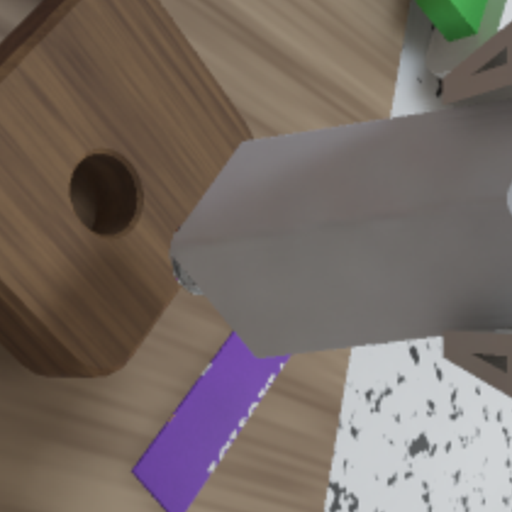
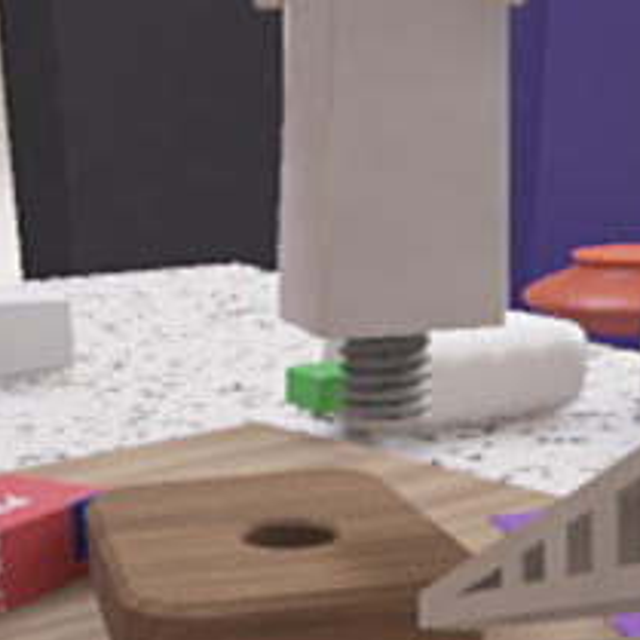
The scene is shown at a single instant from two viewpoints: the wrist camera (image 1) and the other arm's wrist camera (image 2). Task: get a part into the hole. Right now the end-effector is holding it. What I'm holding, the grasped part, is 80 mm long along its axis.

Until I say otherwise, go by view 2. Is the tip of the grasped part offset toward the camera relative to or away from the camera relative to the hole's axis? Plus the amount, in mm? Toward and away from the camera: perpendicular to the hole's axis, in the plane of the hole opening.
Toward, 2 mm

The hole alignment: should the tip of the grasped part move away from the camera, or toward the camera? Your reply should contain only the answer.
Away
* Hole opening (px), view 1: (107,193)
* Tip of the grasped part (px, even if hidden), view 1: (197,257)
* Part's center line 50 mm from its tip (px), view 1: (399,228)
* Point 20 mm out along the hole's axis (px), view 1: (168,180)
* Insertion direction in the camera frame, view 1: [-0.71, 0.06, 0.70]
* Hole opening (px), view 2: (289,533)
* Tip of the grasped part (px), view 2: (383,418)
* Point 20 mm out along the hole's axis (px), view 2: (287,420)
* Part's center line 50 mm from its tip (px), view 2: (391,88)
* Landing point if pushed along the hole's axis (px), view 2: (381,535)
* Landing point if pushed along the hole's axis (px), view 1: (134,265)
